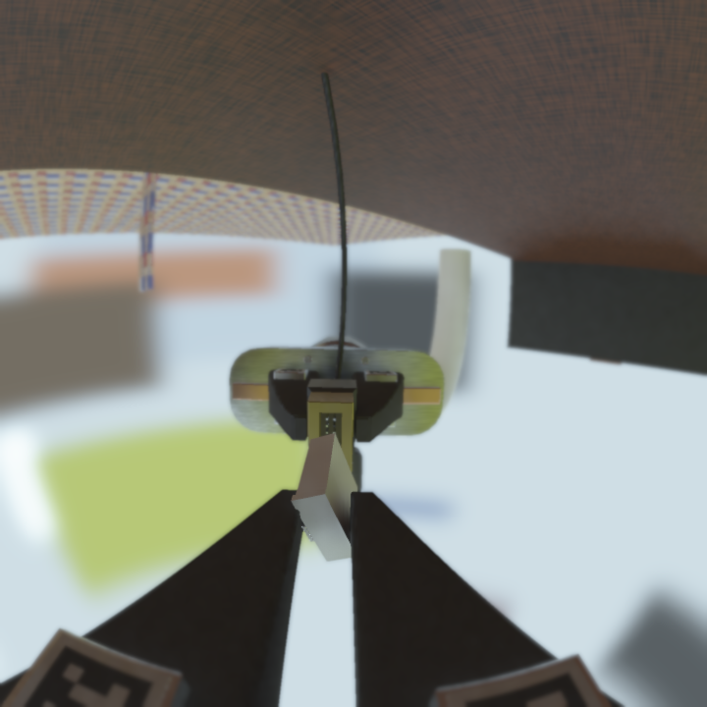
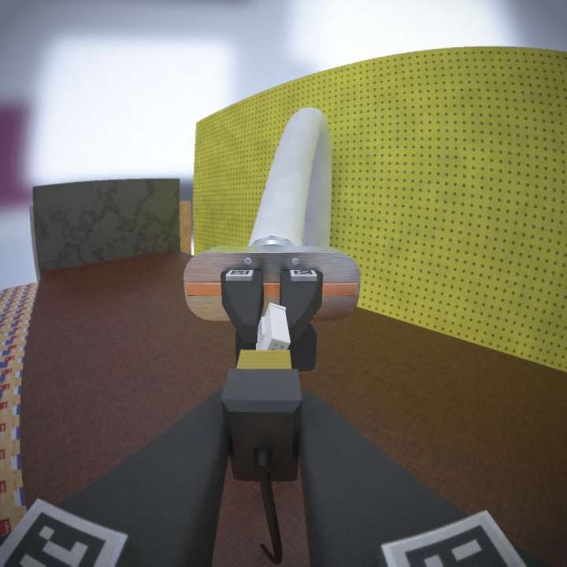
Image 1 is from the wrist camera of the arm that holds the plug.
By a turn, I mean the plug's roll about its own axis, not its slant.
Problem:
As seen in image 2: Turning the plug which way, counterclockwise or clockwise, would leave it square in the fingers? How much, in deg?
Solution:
Counterclockwise, 20°

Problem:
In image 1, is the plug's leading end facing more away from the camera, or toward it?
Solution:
Away

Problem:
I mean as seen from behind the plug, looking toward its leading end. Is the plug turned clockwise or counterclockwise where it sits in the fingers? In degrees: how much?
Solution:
Counterclockwise, 20°

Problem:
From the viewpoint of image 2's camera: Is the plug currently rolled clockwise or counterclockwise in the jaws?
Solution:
Clockwise
